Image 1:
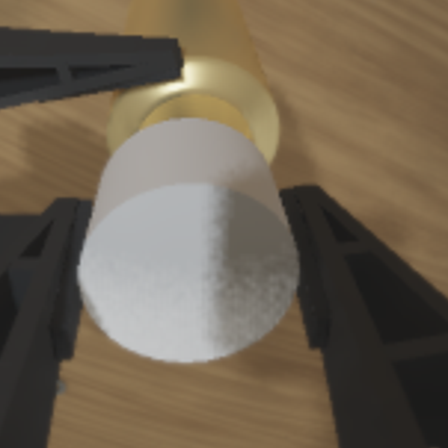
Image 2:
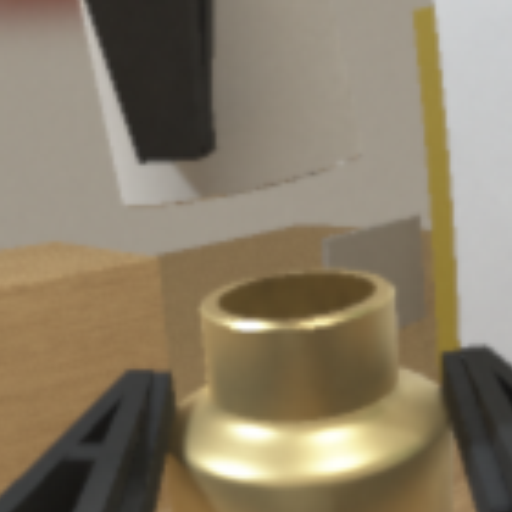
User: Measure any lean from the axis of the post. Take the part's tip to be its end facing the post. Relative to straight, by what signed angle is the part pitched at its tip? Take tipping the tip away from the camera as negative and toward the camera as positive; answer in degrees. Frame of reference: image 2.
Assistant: +2°

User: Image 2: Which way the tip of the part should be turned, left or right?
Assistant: It should be turned to the left.

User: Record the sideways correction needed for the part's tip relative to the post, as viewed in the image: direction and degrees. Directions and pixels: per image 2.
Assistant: Left, 6°

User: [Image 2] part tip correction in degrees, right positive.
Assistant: -6

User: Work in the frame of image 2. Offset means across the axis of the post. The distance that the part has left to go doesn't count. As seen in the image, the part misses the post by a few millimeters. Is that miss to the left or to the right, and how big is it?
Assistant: To the left, 5 mm
